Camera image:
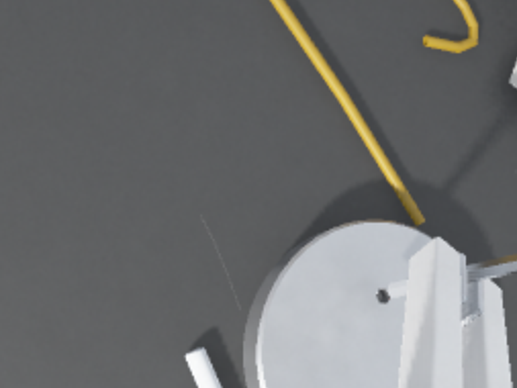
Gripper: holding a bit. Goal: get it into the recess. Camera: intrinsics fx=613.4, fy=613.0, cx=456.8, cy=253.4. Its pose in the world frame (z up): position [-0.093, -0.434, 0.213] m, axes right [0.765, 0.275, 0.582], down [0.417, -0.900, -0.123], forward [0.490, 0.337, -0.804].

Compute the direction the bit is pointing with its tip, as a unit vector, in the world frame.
[-0.02, -0.05, -1.00]
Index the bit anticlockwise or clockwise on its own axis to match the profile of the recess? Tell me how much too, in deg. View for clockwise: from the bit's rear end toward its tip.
Unclear from this view: somewhere between 28.0° clockwise and 10.0° anticlockwise. I'd look again from closer, or from another side.
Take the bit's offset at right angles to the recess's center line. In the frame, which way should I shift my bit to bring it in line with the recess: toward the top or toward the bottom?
bottom
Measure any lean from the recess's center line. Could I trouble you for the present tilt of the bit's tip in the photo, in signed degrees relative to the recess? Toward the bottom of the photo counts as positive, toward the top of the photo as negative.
+1.9°
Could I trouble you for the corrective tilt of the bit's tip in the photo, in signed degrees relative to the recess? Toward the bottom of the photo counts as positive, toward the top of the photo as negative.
-1.9°
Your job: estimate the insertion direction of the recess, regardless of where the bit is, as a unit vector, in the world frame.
[0.00, 0.00, -1.00]
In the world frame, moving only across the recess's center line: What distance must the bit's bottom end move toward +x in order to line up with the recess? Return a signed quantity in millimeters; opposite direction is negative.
2.0
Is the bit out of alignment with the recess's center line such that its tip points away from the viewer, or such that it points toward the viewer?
Toward
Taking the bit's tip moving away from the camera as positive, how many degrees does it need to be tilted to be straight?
2.2°
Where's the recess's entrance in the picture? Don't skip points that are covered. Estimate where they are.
(383, 295)
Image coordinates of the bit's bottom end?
(392, 290)
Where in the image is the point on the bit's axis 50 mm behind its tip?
(484, 270)
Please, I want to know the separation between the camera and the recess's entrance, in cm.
22.6 cm
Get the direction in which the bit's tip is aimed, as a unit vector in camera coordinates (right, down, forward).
[-0.61, 0.16, 0.78]
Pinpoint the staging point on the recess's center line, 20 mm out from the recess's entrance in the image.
(412, 291)
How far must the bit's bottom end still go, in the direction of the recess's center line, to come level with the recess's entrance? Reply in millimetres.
9.5 mm
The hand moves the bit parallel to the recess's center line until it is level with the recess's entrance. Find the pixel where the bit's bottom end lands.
(379, 292)
